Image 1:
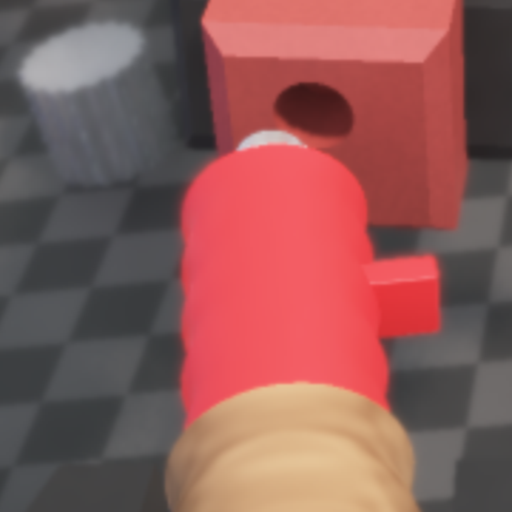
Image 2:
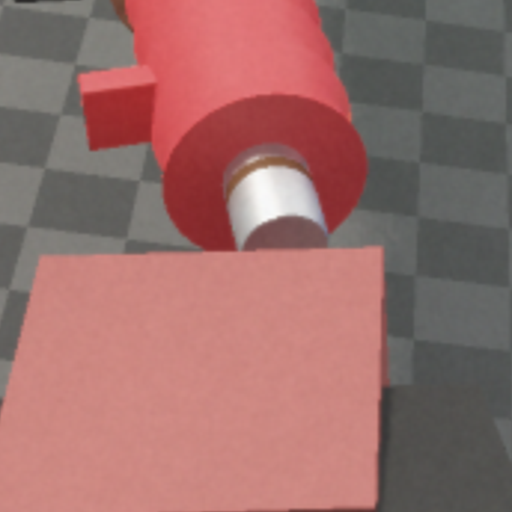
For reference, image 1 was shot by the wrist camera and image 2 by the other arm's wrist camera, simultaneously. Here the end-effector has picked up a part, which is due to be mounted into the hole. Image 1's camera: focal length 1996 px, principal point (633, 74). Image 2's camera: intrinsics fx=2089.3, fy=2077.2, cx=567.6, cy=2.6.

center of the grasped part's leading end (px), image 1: (271, 159)
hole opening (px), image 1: (313, 115)
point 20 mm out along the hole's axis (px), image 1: (267, 276)
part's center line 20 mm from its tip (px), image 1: (281, 326)
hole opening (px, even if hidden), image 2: (244, 328)
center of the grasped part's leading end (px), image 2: (285, 249)
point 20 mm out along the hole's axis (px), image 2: (265, 138)
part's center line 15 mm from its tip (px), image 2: (249, 116)
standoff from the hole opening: 6.8 mm
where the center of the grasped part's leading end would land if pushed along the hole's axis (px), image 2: (278, 319)
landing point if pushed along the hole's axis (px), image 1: (286, 108)

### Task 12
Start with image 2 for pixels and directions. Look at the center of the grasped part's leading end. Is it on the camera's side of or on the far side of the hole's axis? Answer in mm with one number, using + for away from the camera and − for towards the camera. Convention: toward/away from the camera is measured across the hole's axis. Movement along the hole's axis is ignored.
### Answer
-0.9

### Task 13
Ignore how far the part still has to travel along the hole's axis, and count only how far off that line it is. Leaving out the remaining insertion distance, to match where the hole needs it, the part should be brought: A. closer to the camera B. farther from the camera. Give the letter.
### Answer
B

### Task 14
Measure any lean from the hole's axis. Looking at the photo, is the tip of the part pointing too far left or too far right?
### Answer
It's pointing too far right.

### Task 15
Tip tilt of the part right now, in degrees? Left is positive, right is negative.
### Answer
-13°

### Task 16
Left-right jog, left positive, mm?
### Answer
2.0 mm

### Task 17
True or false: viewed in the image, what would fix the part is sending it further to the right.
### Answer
False

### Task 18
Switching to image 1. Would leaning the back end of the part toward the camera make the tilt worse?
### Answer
Yes

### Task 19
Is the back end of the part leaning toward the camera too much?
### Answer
Yes
